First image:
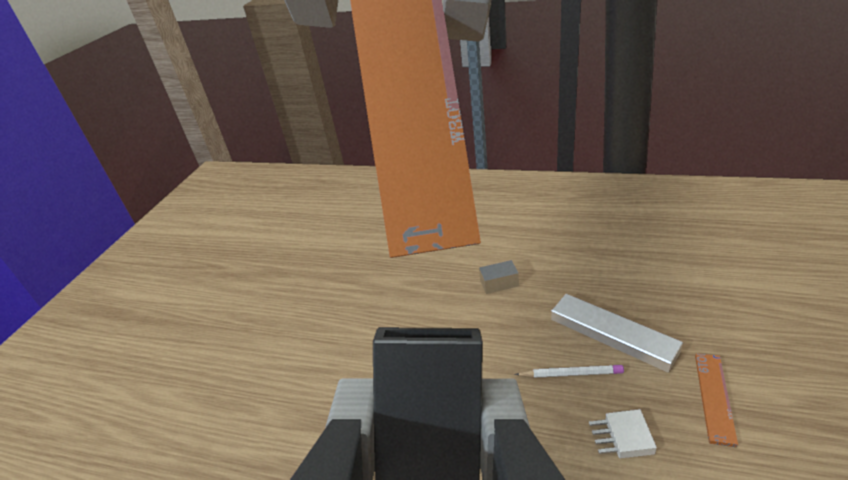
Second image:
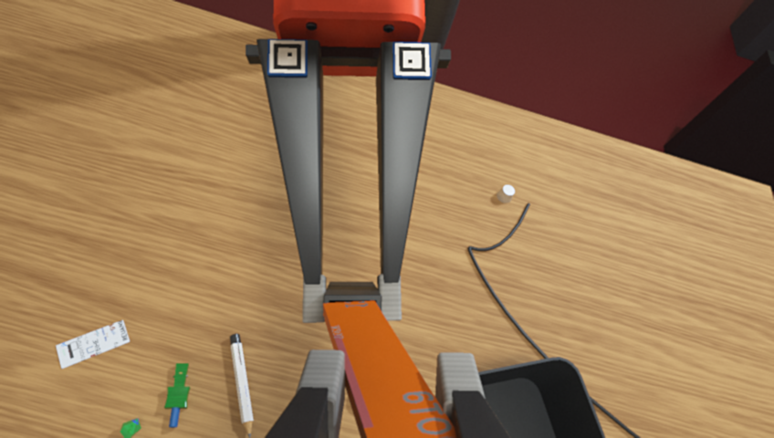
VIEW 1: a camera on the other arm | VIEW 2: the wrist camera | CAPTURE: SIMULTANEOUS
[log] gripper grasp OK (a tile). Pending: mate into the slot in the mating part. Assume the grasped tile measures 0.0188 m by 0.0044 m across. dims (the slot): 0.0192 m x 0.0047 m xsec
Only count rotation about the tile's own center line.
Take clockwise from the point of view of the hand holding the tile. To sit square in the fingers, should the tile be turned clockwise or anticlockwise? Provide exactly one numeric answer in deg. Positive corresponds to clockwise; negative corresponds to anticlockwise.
-1

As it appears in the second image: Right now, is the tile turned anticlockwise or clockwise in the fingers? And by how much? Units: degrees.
clockwise, 1 degree
